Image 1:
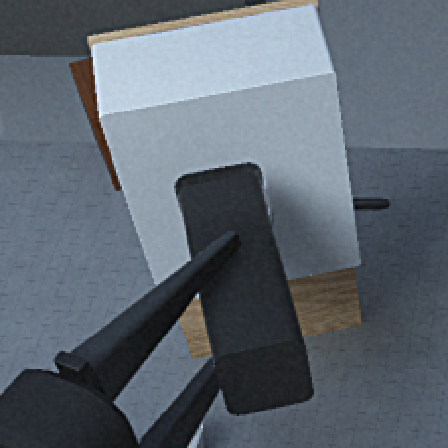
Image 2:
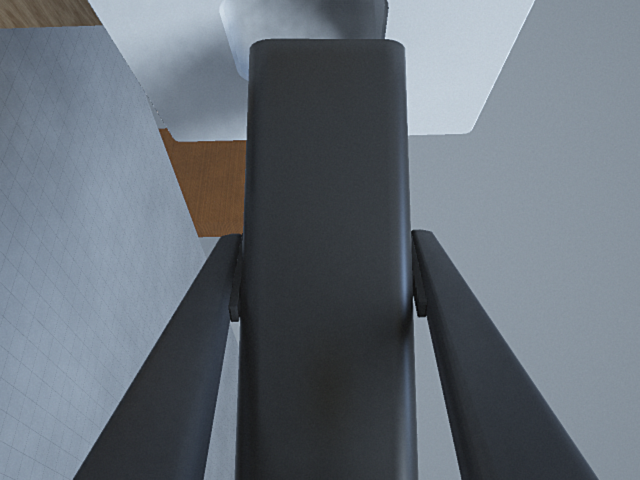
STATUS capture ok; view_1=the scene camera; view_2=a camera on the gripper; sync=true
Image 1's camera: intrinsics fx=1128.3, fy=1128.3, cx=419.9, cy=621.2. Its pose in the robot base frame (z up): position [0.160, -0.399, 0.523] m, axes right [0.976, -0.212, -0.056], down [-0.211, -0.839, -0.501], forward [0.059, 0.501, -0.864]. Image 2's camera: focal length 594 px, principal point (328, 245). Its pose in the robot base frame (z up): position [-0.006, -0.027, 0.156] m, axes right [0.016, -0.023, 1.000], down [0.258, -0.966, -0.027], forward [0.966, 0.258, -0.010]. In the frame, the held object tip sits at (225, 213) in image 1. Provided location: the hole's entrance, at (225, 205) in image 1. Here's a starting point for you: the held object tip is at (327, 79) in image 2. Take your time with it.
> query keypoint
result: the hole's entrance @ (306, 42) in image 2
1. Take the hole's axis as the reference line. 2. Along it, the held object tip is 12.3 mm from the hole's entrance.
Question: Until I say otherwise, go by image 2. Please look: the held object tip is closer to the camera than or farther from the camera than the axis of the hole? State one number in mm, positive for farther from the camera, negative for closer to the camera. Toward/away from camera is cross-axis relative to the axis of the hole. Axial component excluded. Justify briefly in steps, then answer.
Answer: Image 2: tip at (327, 79), hole at (306, 42)
Image 1: tip at (225, 213), hole at (225, 205)
Let g be the gap along the axis, d the offset away from image 2's camera, and s the offset to the right in image 2
s ≈ 5.6 mm
In image 2 it looks 9.7 mm out along the axis: 0.83 g + 0.56 d - 0.01 s = 9.7
In image 1 it looks -0.9 mm across the axis (right is positive): 1.0 d - 0.02 s = -0.9
Solving: g = 12.3 mm, d = -0.8 mm
Answer: -0.8
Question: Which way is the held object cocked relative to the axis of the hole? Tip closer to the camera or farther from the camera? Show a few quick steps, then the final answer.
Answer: If it were straight, the held object would be seen about 59° from end-on
It's seen about 61° from end-on
Its tail end leans 61 - 59 = 2° farther from the camera, so its tip points closer to the camera
Answer: closer
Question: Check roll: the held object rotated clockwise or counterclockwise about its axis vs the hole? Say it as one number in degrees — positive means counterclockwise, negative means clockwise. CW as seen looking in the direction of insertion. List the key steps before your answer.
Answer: Across its tip, its midline runs from (256, 79) to (399, 79)
Matched to the hole, that would run from (256, 79) to (399, 78)
So it's rolled about 1° clockwise
Answer: -1
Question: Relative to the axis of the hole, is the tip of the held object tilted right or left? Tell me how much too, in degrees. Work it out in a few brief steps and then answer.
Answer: Tip at (327, 79)
50 mm back along its center line: (327, 255)
If it were straight, that would be at (332, 253)
The difference has a component of 4.7 px left
At about 3.88 px/mm, that's 4.7 / 3.88 = 1.2 mm
Its tail end leans asin(1.2 / 50) = 1° that way, so its tip points right
Answer: 1 degree right
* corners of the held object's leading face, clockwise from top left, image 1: (175, 187), (258, 170), (271, 237), (193, 253)
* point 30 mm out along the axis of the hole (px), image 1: (233, 246)
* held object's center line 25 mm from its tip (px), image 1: (233, 248)
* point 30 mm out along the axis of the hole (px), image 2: (308, 139)
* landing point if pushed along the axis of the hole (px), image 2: (326, 40)
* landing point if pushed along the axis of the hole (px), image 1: (221, 196)
